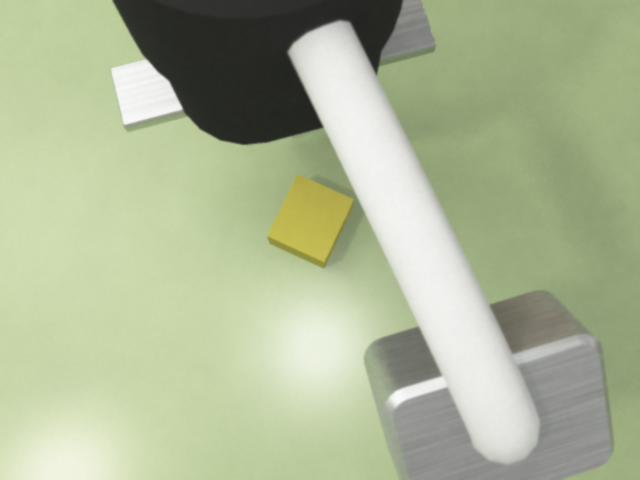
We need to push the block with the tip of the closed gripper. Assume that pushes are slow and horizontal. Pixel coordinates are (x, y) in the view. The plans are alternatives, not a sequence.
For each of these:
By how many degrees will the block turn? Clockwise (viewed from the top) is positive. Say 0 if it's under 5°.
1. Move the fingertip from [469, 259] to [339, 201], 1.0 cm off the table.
-27
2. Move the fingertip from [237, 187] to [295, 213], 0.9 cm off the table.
0
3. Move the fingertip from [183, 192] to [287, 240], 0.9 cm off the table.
-32
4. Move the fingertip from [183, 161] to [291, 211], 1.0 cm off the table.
0
